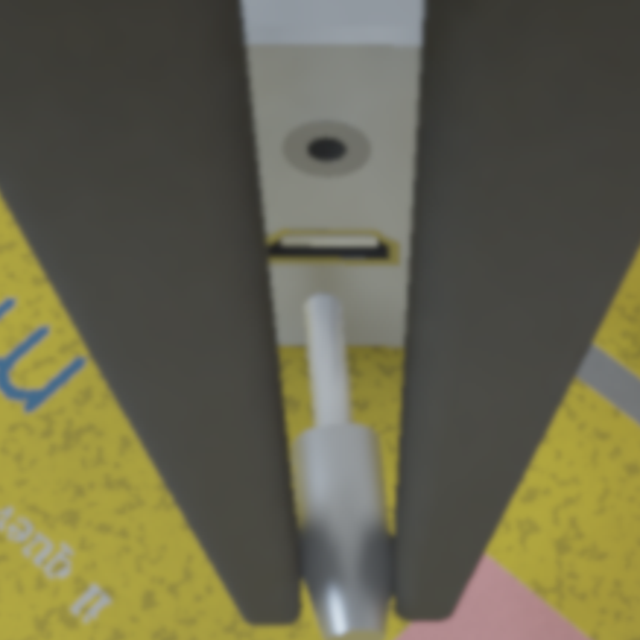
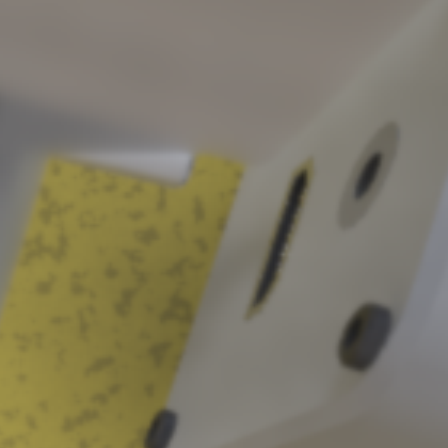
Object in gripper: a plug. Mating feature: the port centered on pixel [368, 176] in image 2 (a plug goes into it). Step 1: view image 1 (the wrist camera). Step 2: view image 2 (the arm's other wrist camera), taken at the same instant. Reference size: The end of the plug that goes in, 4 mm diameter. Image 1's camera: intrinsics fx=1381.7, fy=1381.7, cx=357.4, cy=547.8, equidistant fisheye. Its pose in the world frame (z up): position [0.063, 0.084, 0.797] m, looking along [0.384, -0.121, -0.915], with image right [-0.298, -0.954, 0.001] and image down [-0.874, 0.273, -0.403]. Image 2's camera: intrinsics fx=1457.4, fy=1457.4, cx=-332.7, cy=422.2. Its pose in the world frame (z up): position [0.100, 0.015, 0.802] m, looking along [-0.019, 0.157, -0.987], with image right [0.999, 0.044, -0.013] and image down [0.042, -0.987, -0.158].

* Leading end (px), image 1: (322, 300)
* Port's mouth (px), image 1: (326, 149)
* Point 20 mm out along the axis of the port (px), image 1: (320, 302)
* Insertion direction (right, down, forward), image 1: [0.02, -0.92, 0.40]
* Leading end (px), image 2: (188, 169)
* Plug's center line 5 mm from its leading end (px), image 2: (135, 156)
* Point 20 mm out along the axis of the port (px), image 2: (142, 97)
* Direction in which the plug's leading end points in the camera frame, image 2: [0.97, 0.25, -0.05]
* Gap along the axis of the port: 12 mm
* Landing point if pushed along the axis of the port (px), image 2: (311, 213)
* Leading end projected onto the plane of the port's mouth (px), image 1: (325, 214)
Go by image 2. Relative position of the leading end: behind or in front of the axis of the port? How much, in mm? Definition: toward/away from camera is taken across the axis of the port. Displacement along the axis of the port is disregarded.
11 mm behind
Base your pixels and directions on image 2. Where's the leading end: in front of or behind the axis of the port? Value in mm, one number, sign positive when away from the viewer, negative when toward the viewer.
11
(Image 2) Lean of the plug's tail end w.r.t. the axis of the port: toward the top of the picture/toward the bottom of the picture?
Down
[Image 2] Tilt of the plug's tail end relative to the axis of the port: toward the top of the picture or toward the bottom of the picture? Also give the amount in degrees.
6° down
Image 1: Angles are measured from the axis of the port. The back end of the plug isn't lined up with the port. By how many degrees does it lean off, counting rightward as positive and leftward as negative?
+6°
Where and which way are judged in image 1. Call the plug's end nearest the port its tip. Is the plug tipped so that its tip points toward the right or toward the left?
Its tip points toward the left.
